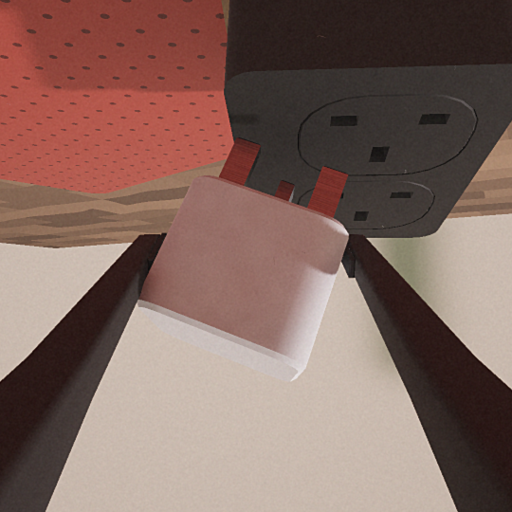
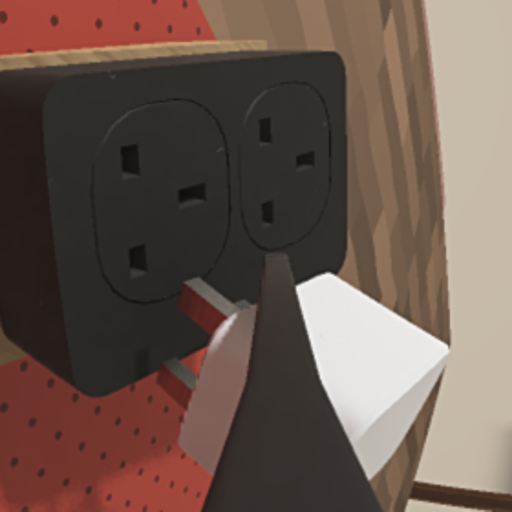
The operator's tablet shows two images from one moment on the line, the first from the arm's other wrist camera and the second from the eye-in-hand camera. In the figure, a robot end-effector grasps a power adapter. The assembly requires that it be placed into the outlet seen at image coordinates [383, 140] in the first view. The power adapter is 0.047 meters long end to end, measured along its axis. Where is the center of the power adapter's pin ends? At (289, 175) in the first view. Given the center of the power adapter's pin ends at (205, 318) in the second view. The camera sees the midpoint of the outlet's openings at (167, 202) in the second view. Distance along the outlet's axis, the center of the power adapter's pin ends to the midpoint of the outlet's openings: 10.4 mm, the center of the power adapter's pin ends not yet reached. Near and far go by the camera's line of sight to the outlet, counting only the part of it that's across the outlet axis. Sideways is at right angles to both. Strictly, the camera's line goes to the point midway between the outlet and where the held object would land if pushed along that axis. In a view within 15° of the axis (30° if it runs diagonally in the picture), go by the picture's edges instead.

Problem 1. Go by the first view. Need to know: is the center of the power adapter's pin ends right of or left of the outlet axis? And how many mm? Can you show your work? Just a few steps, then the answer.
Tip at (289, 175), outlet at (383, 140)
Gap along the axis ≈ 10.4 mm
Pushed straight in, it lands at (289, 141)
Its miss has a component of 93.8 px left
Scale that way ≈ 3.79 px/mm
Offset = 93.8 / 3.79 = 24.7 mm
So: Left, 24.7 mm
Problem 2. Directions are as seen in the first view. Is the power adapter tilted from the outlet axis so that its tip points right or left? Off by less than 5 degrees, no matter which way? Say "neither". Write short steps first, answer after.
Tip at (289, 175)
30 mm back along its center line: (247, 280)
If it were straight, that would be at (289, 287)
The difference has a component of 41.6 px left
At about 4.16 px/mm, that's 41.6 / 4.16 = 10.0 mm
Its tail end leans asin(10.0 / 30) = 19° that way, so its tip points right
So: Right
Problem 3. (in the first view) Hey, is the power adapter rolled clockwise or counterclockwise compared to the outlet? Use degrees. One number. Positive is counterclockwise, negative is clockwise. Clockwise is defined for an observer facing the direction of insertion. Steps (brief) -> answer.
Across its tip, its midline runs from (238, 158) to (341, 193)
Matched to the outlet, that would run from (239, 160) to (341, 191)
So it's rolled about 4° clockwise
So: -4
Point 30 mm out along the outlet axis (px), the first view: (392, 246)
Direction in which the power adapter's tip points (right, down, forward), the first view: [0.36, -0.86, 0.36]
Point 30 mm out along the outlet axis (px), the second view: (273, 229)
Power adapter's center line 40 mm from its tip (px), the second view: (350, 428)
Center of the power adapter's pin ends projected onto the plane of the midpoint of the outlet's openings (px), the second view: (173, 305)
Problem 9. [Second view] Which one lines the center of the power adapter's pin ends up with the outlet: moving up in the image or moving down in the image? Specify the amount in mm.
Up, 21.7 mm
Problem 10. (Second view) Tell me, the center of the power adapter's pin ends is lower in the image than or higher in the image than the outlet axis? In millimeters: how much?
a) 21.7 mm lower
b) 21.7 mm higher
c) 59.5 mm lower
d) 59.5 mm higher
a
